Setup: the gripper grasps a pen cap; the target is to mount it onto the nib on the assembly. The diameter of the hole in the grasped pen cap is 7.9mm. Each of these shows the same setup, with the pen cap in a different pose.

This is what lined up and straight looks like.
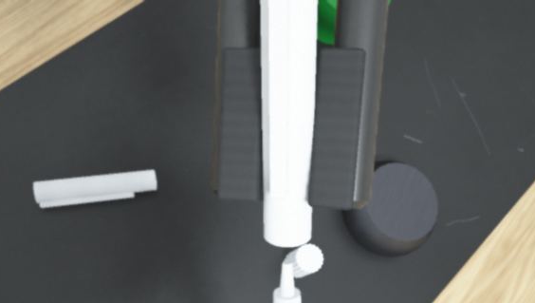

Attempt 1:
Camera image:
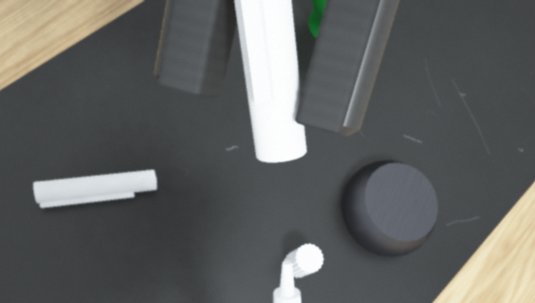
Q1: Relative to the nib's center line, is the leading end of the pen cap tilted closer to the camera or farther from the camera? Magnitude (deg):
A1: Closer, 1.2°

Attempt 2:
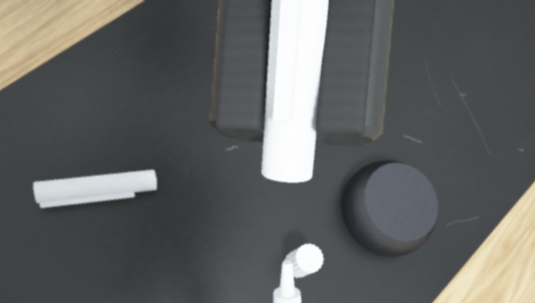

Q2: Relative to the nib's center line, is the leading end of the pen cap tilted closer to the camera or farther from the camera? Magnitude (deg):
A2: Closer, 4.3°

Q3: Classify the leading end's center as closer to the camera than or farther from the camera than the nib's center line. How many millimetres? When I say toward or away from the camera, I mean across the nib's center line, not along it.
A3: Closer, 2 mm

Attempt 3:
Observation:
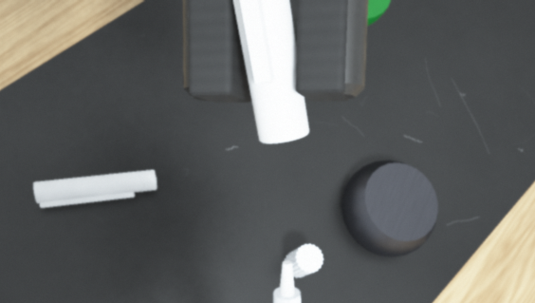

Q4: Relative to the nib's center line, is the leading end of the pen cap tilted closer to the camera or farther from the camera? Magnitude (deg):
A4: Closer, 2.7°

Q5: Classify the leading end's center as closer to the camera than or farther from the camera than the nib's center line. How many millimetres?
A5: Farther, 1 mm

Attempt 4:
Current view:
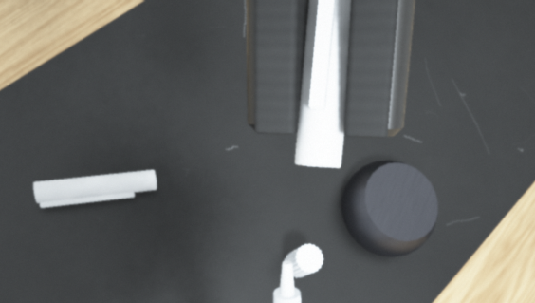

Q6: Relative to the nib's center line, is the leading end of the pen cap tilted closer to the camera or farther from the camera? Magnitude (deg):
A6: Closer, 17.8°

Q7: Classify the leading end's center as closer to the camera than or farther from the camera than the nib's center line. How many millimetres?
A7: Farther, 9 mm

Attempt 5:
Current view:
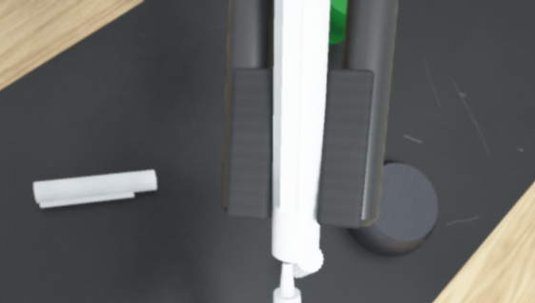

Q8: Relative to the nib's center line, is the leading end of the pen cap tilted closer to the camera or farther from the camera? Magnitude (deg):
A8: Closer, 3.5°

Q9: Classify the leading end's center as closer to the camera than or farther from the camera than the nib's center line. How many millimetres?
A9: Closer, 1 mm
